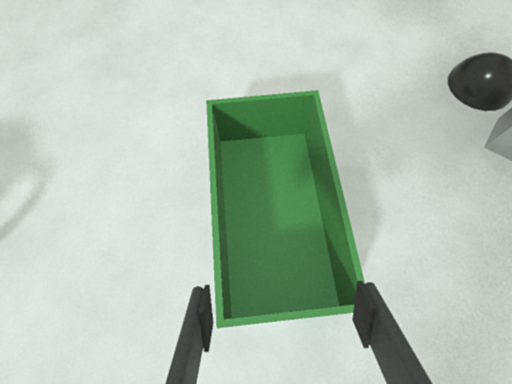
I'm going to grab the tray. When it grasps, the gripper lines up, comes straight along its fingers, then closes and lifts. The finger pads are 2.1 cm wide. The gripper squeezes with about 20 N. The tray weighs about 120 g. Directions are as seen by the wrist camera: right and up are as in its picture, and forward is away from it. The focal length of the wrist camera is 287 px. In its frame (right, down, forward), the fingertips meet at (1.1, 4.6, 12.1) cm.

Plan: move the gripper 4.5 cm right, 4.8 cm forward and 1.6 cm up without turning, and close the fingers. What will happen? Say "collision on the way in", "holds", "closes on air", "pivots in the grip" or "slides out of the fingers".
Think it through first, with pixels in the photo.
Open fingertips: (300, 245) and (402, 243)
Their height above the table: 5.2 cm
Way in: clear.
The fingers overlap it by 0.7 cm from their tips.
Width at the pads: 0.4 cm
Once gripped, the pads press on it head-on.
Weight: about 120 g
Center of mass: (273, 206)
The pads can hold that.
Answer: holds

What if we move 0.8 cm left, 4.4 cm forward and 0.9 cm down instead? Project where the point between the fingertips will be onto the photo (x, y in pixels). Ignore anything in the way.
(261, 288)

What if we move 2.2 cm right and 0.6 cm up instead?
(334, 287)

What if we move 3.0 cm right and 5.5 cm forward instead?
(323, 267)
